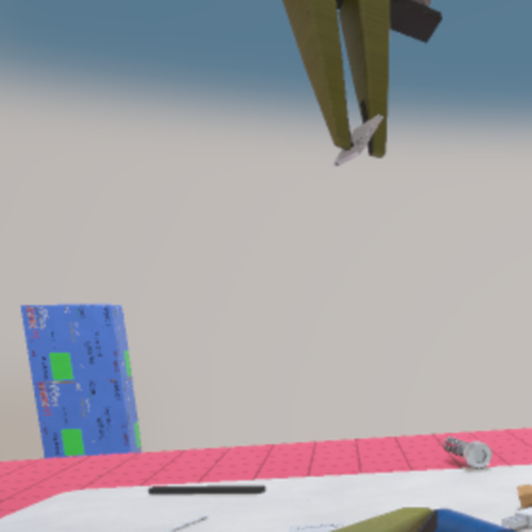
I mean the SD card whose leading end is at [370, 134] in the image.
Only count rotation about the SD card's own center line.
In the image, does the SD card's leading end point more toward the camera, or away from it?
toward
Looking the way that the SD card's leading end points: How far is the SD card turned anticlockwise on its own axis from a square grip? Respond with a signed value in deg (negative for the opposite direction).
+28
